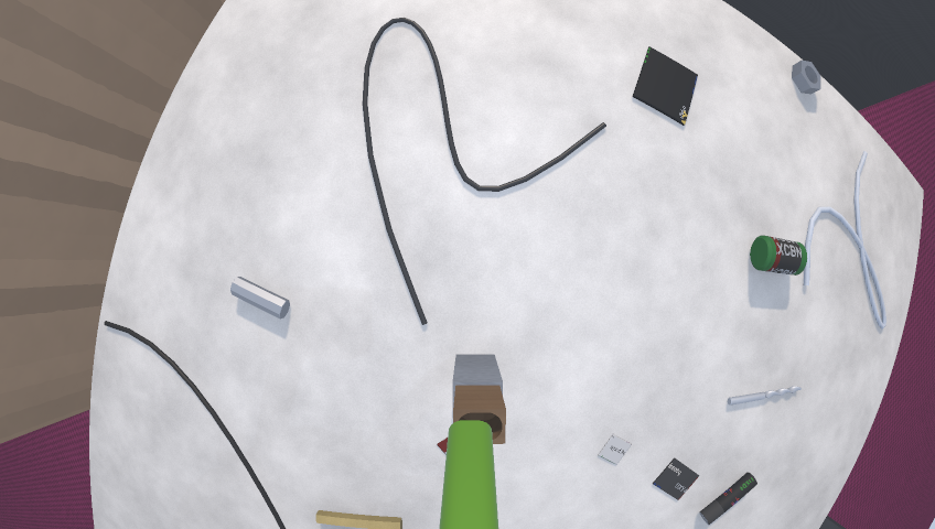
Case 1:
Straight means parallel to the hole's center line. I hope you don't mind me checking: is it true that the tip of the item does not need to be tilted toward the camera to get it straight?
Yes
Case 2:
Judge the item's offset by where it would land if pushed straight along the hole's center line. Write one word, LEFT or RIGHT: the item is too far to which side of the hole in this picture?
LEFT
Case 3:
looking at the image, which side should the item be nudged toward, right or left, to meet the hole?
right
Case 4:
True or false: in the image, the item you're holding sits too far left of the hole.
True
